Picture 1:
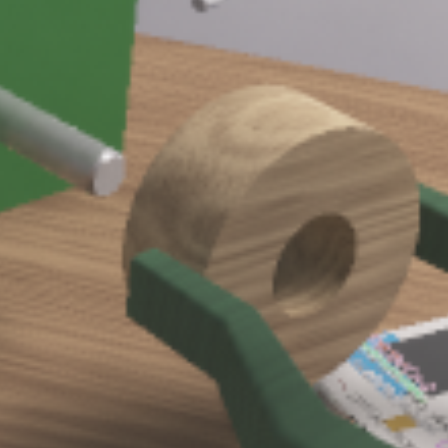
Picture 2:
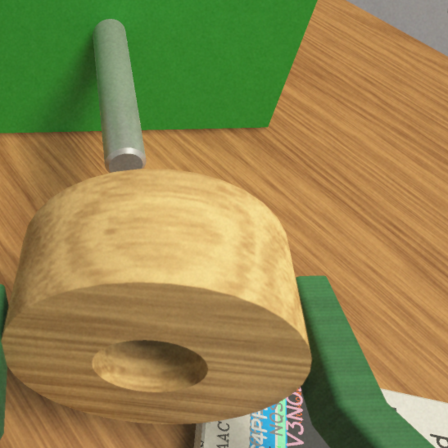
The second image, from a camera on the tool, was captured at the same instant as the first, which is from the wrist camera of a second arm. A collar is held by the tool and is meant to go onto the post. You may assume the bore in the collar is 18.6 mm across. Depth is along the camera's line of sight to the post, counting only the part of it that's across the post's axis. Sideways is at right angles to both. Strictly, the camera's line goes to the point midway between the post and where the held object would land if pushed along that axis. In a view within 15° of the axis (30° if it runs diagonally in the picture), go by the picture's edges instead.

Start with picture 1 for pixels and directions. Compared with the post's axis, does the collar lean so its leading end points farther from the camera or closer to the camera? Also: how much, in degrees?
farther, 8°

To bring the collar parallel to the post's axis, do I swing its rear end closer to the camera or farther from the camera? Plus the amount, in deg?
farther, 8°

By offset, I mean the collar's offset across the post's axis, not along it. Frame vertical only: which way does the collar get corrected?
Toward the bottom

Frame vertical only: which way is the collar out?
Toward the top
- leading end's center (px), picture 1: [234, 215]
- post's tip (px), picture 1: [109, 176]
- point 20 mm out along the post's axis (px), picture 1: [184, 219]
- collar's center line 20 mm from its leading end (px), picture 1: [310, 261]
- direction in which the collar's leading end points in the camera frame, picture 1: [-0.52, -0.32, 0.79]
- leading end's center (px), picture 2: [150, 262]
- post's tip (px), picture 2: [125, 165]
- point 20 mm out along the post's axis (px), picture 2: [134, 235]
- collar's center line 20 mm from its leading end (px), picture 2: [149, 360]
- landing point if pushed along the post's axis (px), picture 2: [134, 150]
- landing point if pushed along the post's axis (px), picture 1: [118, 152]

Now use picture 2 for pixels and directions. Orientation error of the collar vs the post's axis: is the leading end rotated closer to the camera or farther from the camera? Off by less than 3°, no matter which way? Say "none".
farther

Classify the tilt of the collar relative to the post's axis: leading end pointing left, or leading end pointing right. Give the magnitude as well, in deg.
right, 7°

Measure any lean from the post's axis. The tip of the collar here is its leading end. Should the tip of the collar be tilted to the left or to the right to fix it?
The tip should be tilted to the left.
